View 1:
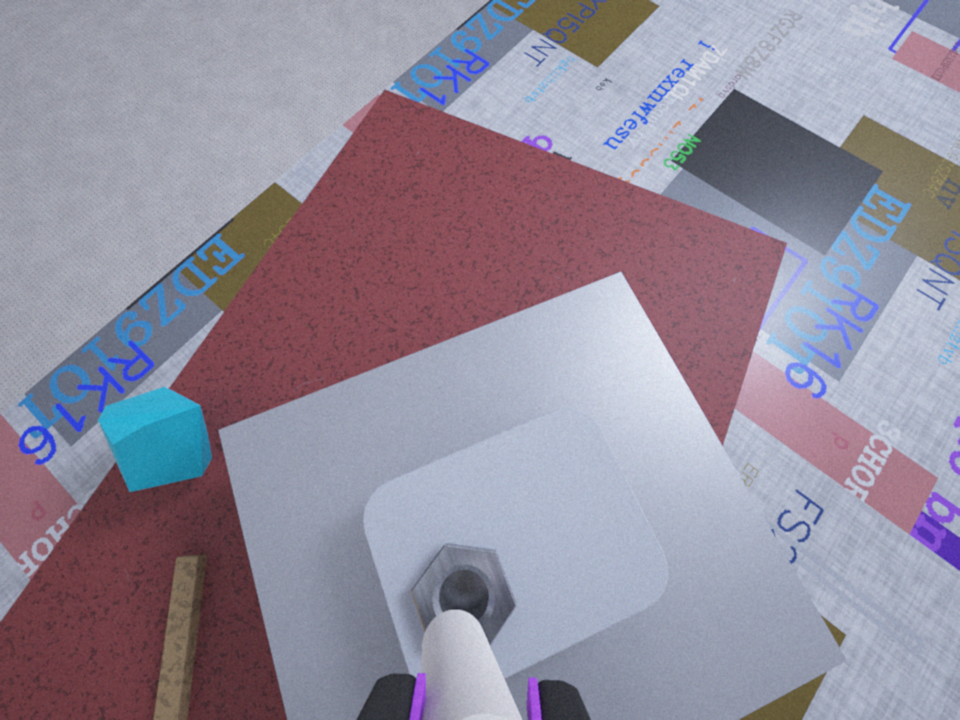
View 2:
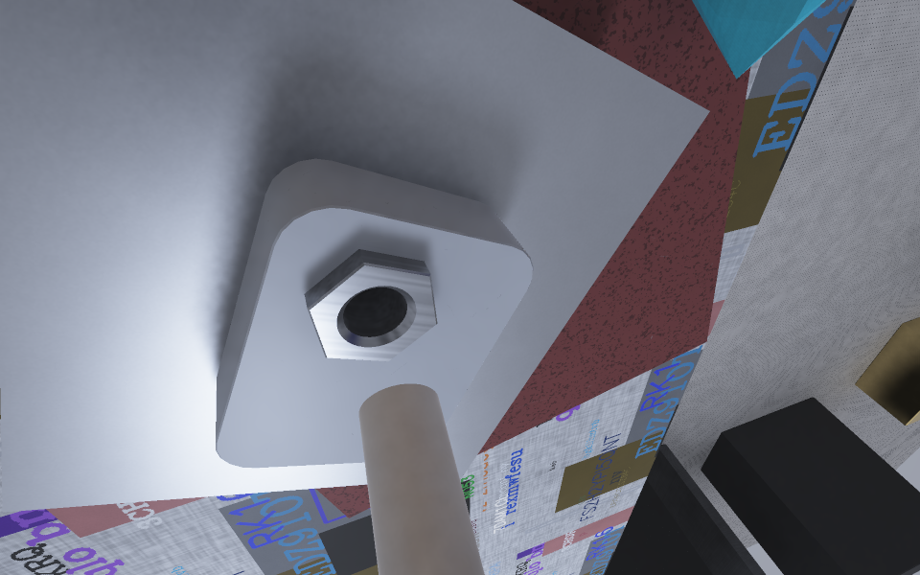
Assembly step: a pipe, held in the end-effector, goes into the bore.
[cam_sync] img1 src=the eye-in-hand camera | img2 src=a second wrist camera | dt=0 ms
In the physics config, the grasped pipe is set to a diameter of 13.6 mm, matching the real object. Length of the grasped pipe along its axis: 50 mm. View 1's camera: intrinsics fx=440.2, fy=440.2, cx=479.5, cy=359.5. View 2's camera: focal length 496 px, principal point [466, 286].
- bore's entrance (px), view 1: [463, 598]
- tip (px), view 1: [453, 645]
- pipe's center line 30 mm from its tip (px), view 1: [466, 708]
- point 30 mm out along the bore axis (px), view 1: [457, 628]
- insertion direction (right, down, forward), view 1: [0.01, 0.30, 0.95]
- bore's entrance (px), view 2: [377, 317]
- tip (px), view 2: [399, 408]
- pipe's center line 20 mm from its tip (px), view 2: [422, 528]
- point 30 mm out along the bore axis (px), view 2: [416, 431]
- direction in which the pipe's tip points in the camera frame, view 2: [-0.26, -0.68, 0.69]
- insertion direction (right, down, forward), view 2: [-0.35, -0.60, 0.72]
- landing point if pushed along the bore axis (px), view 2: [366, 307]
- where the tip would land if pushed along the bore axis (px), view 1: [459, 614]
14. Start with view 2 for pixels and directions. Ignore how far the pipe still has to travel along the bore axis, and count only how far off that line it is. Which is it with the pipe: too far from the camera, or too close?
Too close to the camera, 3.8 mm.
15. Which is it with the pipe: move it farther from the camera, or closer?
Move it farther from the camera, 3.8 mm.
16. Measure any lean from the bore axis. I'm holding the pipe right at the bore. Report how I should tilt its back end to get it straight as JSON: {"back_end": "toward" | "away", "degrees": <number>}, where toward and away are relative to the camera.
{"back_end": "toward", "degrees": 4}
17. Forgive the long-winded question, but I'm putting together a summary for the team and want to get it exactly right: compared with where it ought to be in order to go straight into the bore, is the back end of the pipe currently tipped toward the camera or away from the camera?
Away
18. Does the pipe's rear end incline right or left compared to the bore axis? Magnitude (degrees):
left, 6°
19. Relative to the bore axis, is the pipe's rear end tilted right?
no
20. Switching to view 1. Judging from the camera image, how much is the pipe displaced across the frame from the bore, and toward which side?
1.0 mm toward the left
